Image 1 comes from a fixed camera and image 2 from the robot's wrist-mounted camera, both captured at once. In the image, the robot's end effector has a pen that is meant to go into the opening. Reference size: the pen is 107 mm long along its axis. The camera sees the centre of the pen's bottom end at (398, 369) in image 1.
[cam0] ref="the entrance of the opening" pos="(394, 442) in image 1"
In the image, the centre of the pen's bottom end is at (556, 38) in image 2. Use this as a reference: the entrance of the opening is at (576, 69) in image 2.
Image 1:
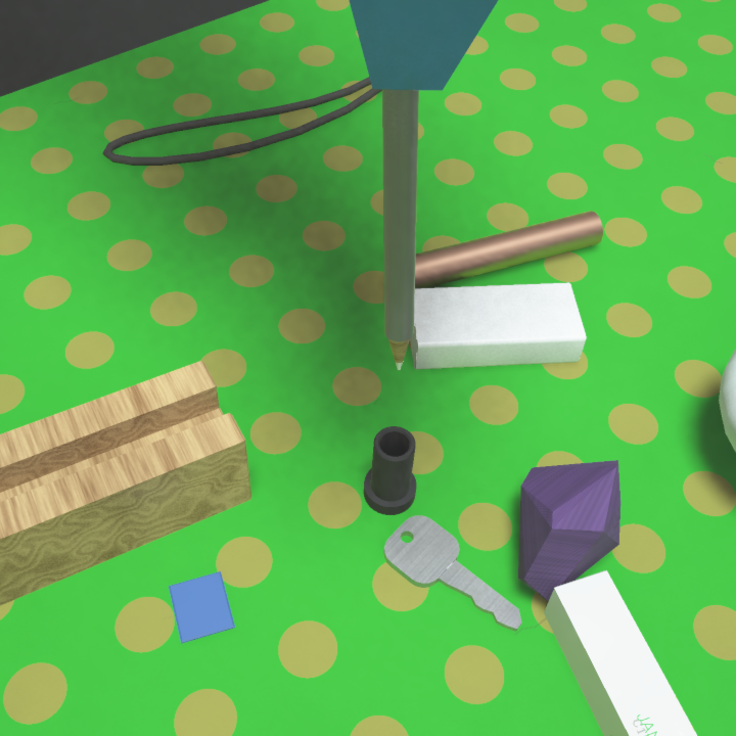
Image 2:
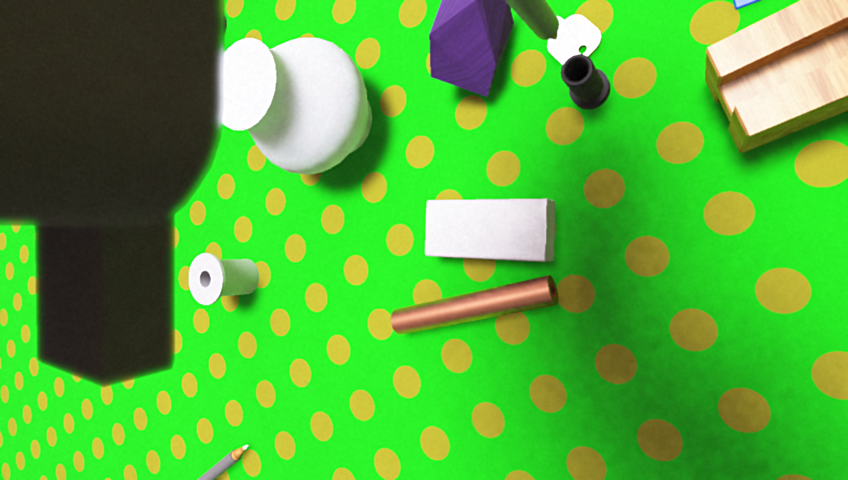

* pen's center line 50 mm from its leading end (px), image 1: (399, 212)
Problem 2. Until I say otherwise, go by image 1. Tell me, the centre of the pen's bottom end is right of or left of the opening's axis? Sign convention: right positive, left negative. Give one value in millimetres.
-1.0
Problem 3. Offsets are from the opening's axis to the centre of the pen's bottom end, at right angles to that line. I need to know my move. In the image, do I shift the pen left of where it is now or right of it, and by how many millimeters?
Right of it, 1.0 mm
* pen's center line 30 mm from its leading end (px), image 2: (532, 8)
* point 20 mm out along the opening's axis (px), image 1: (399, 401)
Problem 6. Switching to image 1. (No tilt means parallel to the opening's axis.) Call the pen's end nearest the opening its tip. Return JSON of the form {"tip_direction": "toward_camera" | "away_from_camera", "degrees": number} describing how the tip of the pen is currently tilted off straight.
{"tip_direction": "toward_camera", "degrees": 6.0}
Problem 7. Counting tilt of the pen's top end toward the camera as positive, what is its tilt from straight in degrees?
-6.0°
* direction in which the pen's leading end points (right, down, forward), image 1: [0.02, 0.70, 0.71]
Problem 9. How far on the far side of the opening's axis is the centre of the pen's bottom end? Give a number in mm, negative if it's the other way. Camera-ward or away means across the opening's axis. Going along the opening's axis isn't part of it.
0.8
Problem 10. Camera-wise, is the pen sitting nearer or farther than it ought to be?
farther
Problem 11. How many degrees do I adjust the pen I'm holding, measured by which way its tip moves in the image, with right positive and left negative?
-3.9°
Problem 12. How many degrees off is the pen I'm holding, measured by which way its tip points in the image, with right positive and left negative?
3.9°
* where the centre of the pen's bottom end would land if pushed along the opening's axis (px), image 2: (578, 72)
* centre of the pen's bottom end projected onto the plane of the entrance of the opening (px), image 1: (391, 440)
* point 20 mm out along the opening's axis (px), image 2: (563, 50)
